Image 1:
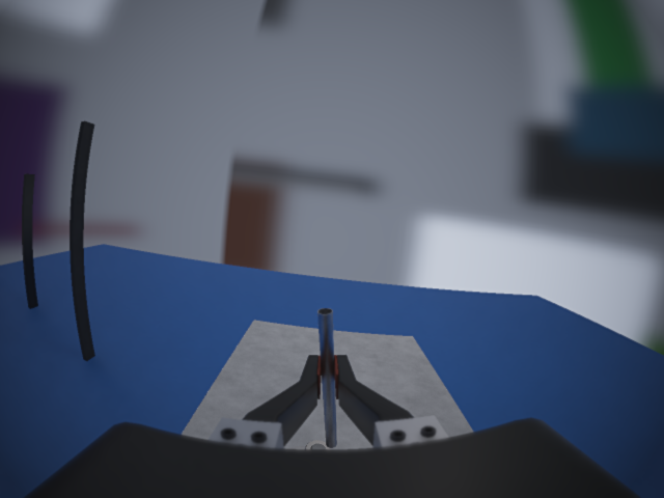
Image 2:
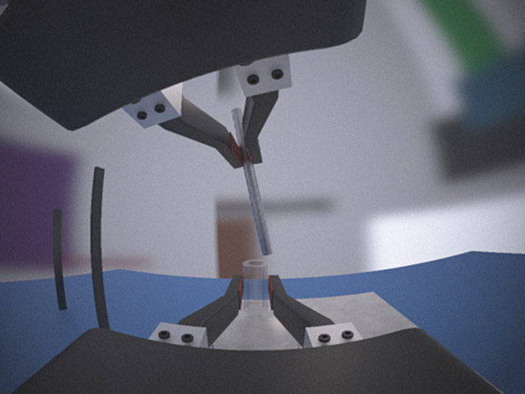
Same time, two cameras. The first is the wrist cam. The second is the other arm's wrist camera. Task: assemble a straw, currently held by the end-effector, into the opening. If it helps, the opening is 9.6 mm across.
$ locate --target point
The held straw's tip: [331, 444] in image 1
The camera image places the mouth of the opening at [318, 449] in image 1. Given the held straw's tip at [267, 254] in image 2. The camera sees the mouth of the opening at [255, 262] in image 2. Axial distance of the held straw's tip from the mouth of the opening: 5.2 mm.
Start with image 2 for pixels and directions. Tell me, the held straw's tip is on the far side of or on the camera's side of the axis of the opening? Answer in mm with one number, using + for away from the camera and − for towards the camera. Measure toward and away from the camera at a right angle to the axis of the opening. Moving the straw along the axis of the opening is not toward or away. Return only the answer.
1.0

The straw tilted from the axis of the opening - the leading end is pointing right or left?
Right

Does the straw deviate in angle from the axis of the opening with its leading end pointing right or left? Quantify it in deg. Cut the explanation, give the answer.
12° right

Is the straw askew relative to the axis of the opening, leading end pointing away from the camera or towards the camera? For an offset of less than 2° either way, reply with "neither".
Towards

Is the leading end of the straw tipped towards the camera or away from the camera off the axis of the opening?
Towards
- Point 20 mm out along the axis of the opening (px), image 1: [324, 431]
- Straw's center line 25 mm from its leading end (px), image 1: [330, 417]
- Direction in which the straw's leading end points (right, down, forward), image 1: [0.04, 0.97, 0.22]
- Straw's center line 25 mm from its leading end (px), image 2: [258, 213]
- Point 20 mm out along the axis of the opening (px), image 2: [255, 230]
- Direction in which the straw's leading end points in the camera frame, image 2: [0.21, 0.97, -0.09]
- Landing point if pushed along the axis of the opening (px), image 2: [267, 262]
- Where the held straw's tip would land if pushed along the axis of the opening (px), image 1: [329, 448]
